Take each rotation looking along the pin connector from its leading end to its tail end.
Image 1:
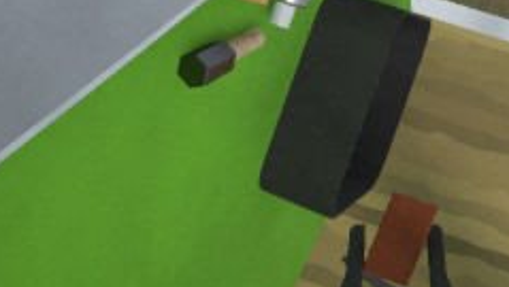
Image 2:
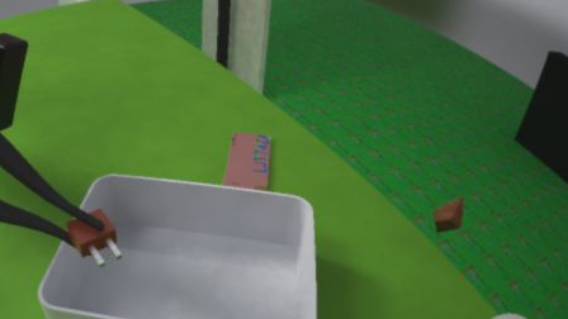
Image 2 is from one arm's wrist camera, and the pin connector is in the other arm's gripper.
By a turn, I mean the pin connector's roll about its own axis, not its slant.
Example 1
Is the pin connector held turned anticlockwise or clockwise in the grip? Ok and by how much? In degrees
21 degrees anticlockwise

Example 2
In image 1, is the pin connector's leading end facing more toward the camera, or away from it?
Away
